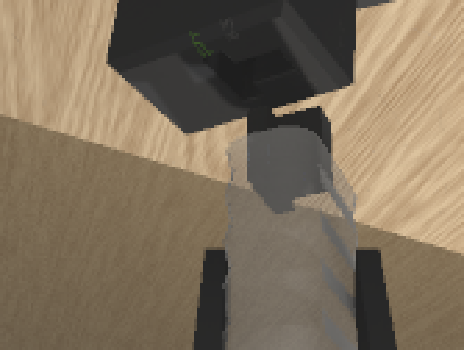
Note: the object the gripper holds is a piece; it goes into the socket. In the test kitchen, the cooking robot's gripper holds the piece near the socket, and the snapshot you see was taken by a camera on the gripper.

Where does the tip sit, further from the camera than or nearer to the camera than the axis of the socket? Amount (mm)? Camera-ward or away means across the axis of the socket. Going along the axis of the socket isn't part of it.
Further, 9.8 mm
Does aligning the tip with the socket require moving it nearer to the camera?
Yes
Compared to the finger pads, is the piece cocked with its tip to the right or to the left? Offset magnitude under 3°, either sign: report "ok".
ok
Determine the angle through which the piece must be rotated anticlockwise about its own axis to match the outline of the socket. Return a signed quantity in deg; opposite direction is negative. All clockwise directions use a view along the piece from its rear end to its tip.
+8
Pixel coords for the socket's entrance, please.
x=254, y=71
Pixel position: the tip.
x=293, y=120
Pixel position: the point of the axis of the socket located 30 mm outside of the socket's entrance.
x=240, y=217
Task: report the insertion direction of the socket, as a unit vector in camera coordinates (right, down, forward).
[0.07, -0.87, 0.49]
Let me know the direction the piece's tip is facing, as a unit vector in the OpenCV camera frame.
[0.00, -0.86, 0.51]
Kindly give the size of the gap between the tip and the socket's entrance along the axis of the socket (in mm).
3.0 mm
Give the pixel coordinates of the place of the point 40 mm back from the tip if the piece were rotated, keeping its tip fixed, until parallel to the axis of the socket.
x=279, y=318
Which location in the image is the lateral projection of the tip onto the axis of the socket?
x=253, y=84
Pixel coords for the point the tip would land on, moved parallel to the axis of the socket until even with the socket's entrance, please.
x=294, y=107
